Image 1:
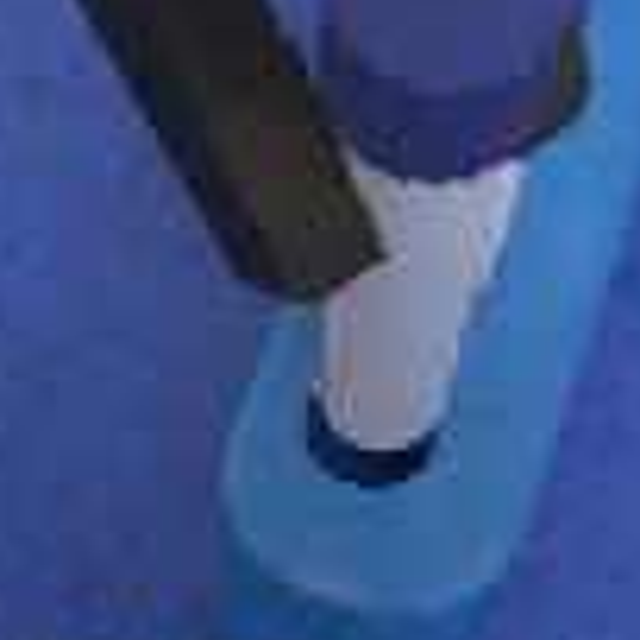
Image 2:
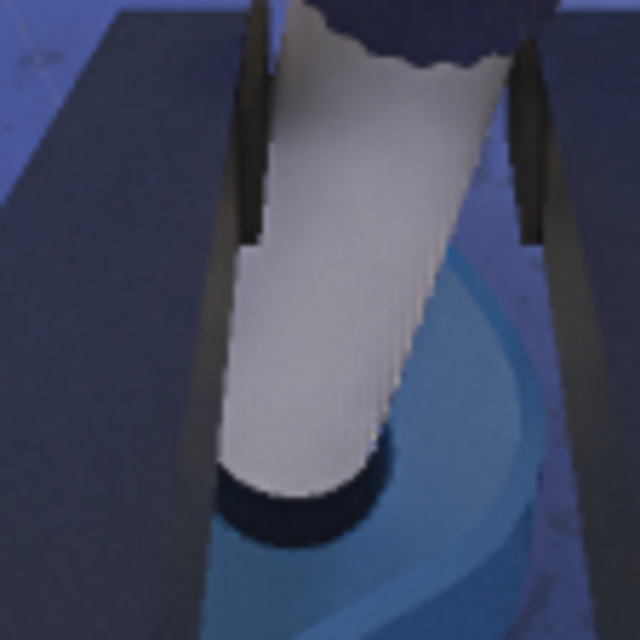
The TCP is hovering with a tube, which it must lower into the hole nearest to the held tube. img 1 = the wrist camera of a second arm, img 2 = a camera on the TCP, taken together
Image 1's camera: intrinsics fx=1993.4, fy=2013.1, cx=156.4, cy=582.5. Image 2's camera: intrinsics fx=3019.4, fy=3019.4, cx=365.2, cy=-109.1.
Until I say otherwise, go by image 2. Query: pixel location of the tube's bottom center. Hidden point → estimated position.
(289, 416)
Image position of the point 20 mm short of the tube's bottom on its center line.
(333, 262)
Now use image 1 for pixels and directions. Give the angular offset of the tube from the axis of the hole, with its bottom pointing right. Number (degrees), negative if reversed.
1
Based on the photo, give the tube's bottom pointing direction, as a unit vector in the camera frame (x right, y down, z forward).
[0.05, 0.26, 0.97]
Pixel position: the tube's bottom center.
(381, 393)
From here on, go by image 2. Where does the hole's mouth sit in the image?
(293, 452)
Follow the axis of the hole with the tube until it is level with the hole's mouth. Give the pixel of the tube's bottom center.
(291, 448)
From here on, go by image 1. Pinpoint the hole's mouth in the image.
(371, 425)
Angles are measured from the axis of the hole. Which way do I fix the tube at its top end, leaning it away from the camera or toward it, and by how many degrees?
Away from the camera, 10°
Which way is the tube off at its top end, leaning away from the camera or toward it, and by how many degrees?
Toward the camera, 10°
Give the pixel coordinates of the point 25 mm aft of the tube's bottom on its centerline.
(401, 270)
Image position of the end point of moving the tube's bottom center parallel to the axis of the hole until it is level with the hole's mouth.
(373, 427)
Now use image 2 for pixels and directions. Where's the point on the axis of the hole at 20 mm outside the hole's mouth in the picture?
(284, 335)
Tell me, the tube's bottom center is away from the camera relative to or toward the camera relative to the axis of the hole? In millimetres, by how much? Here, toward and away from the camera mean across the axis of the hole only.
0 mm
